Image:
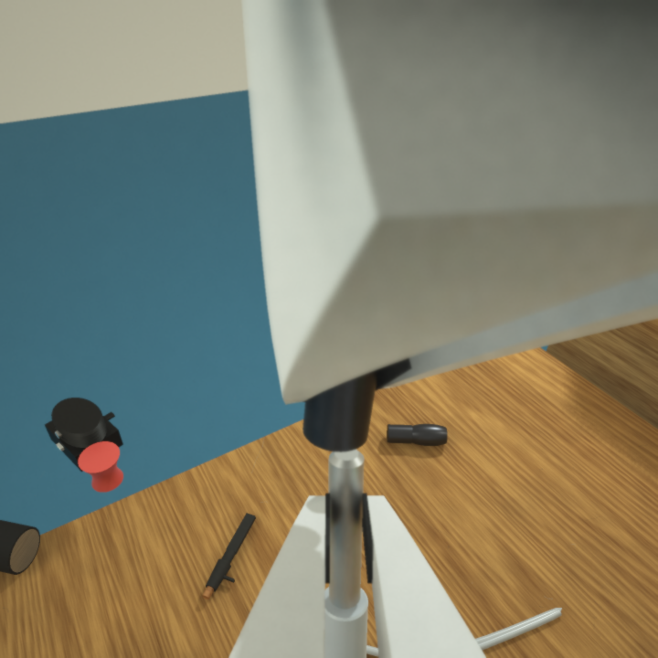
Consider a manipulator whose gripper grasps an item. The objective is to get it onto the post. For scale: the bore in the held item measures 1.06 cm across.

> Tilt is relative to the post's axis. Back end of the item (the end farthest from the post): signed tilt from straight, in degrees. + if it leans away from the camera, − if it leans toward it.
-3°
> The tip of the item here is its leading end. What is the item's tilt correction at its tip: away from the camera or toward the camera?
The tip needs 3° toward the camera.
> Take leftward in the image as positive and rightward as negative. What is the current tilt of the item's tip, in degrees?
6°
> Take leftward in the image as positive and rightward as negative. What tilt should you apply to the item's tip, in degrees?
-6°
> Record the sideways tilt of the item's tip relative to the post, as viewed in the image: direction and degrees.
Left, 6°
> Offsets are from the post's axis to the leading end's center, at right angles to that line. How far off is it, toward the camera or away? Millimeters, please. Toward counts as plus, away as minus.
+6.3 mm
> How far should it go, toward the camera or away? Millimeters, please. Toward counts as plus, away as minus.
-6.3 mm
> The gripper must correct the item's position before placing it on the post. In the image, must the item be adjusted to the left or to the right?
To the right
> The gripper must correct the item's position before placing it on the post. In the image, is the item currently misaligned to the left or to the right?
To the left
